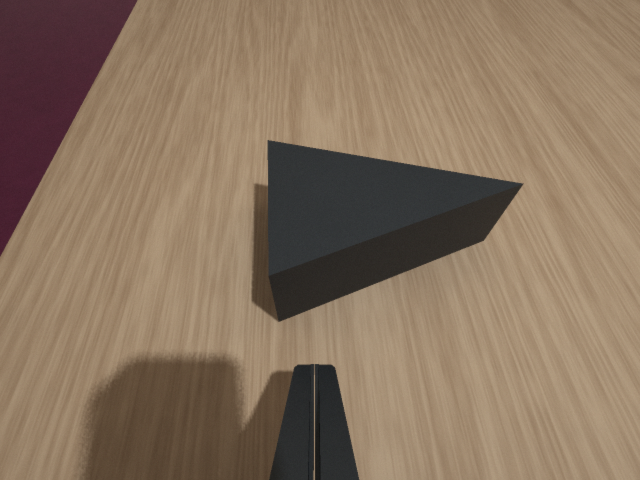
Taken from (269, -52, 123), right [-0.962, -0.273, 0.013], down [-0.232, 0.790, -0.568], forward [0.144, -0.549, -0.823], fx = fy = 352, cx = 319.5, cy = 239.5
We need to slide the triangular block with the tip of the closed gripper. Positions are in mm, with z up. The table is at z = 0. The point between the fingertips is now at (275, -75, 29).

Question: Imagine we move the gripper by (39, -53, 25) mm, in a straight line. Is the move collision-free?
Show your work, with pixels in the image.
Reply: Path of the gripper's tip: (314, 370) to (239, 134)
Height above the table: 29 mm to 54 mm
Nothing is in the way.
Answer: Yes

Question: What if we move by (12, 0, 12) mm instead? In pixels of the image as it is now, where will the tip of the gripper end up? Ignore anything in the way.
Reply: (267, 343)

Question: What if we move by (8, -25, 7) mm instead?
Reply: (312, 267)

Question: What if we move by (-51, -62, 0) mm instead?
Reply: (512, 228)

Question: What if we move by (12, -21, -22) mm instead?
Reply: (297, 315)

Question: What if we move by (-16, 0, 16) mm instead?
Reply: (387, 374)
